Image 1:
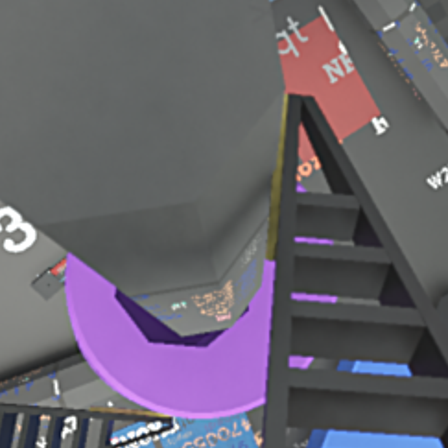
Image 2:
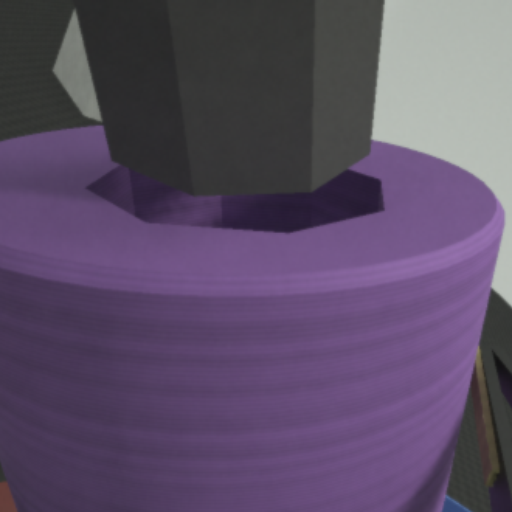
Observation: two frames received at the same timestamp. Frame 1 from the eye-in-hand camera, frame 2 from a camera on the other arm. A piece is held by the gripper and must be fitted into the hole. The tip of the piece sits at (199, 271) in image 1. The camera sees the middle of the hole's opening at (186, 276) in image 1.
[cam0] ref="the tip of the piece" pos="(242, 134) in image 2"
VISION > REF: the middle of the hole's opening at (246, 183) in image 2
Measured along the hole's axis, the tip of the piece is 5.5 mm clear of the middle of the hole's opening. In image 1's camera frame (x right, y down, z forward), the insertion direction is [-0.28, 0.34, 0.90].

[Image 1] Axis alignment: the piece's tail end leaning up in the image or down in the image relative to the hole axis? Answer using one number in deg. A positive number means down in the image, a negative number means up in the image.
-0.7

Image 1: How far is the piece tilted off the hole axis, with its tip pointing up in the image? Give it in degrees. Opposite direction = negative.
-0.7

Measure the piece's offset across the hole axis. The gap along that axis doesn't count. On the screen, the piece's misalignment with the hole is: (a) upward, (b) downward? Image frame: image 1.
(a) upward

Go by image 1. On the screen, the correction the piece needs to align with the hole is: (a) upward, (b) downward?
(b) downward

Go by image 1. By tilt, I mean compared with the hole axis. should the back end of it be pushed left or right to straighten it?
right

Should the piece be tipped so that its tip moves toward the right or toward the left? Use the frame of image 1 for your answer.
Its tip should move toward the left.

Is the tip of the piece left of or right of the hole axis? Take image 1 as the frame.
right
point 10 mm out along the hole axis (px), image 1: (191, 270)
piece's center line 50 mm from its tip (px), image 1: (182, 231)
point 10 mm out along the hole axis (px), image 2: (244, 100)
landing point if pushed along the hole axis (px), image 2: (243, 177)
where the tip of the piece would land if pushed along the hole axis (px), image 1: (196, 274)

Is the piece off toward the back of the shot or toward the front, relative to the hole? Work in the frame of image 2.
Toward the back

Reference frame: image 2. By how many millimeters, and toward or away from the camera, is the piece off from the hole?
2.7 mm away from the camera.
